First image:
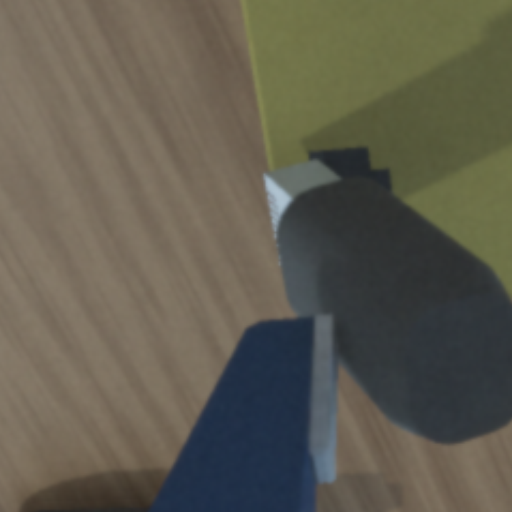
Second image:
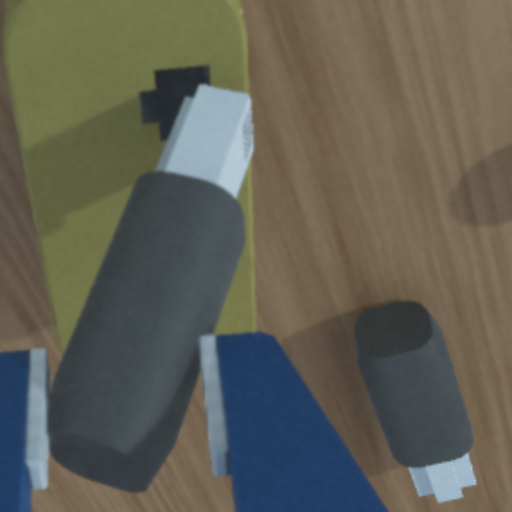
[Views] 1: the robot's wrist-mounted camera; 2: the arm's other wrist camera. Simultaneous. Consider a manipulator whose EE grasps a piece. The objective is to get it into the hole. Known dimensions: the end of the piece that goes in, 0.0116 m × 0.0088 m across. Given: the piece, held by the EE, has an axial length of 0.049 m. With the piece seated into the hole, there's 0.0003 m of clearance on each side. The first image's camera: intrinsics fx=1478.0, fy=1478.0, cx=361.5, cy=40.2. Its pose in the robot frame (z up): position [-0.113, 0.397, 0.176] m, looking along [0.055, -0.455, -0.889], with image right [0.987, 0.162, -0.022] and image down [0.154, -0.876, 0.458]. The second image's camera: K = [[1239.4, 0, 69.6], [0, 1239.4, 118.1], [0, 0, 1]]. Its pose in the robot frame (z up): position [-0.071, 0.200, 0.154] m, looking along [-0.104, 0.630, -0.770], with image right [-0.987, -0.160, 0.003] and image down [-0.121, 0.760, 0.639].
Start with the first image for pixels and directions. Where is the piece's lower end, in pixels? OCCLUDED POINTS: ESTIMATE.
(297,211)

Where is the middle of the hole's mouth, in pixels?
(344,192)

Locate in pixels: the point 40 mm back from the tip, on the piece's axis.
(427,332)

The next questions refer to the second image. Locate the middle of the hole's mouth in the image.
(184,103)

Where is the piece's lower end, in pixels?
(227,115)

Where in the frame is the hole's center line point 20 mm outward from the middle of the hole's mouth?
(196,208)

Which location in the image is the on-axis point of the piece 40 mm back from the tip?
(123,388)

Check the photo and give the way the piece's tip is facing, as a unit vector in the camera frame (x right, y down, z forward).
[0.36, -0.78, 0.52]

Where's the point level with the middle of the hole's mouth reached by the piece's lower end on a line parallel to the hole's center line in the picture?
(225,99)

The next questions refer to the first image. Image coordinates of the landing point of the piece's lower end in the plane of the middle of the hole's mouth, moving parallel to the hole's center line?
(299,196)

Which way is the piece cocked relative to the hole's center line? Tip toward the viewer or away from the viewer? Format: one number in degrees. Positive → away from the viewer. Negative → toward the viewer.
18.3

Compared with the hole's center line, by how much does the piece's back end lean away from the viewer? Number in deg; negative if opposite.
-18.3

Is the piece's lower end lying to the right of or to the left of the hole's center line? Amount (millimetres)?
Left, 5.3 mm

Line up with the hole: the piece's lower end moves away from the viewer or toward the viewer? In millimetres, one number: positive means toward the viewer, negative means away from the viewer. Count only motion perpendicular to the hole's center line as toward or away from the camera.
1.1

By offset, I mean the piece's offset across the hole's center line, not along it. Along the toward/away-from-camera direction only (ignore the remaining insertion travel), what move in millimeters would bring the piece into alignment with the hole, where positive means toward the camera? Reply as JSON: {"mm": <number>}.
{"mm": 1.1}

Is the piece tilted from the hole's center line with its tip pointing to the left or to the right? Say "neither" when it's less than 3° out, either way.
Left
